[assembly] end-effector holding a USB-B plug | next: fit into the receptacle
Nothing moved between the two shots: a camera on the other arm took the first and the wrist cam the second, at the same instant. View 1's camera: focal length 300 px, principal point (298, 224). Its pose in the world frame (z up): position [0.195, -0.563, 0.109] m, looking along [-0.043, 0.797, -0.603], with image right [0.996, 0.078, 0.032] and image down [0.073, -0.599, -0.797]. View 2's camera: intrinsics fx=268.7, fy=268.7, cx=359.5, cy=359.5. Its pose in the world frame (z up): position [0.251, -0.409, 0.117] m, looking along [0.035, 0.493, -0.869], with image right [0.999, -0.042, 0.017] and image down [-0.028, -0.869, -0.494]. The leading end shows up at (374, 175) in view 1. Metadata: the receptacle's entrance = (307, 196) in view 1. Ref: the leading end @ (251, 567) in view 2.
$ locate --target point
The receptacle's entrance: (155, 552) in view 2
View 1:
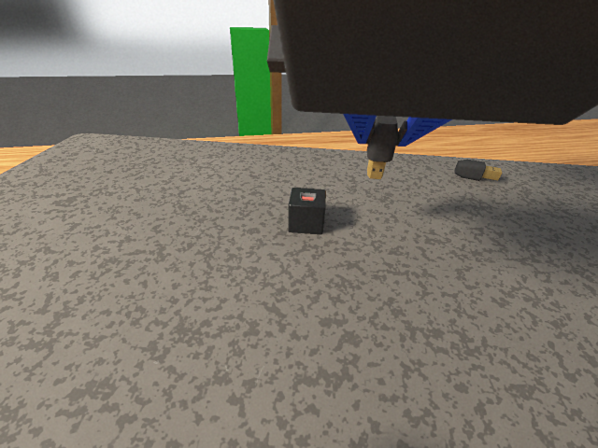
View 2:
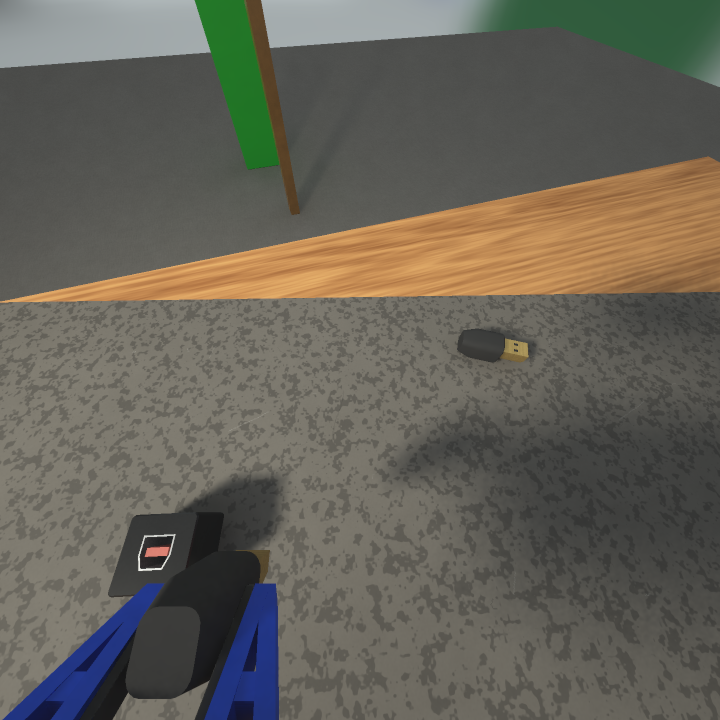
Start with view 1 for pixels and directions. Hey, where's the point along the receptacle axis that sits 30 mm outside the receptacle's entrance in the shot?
(310, 146)
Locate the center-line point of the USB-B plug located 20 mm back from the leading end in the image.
(382, 140)
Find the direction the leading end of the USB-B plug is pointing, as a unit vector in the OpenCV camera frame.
[0.00, 0.71, 0.71]
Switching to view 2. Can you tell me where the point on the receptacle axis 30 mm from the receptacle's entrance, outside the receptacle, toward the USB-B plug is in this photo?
(57, 571)
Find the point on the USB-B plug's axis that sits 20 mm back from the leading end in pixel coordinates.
(206, 610)
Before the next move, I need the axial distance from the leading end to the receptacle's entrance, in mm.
17.7
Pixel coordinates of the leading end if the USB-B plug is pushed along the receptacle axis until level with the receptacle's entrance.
(271, 557)
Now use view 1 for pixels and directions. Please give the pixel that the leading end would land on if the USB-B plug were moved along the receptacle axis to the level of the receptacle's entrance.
(369, 203)
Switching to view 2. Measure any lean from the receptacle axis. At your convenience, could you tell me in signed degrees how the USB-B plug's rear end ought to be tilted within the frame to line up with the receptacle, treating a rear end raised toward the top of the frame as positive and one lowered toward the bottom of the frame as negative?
+7.7°
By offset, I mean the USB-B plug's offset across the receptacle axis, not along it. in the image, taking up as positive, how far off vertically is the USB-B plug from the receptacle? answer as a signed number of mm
-9.8 mm
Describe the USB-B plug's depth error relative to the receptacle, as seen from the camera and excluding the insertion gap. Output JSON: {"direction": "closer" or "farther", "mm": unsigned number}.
{"direction": "closer", "mm": 32.9}
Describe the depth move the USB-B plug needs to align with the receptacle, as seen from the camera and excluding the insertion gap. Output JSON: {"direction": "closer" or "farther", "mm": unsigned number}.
{"direction": "farther", "mm": 32.9}
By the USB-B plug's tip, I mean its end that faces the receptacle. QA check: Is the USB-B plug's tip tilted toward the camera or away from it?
The tip is tilted 3.0° toward the camera.
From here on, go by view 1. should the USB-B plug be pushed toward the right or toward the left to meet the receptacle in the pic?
toward the left
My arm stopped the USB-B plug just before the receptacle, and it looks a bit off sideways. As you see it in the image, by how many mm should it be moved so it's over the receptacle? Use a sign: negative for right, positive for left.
+34.3 mm
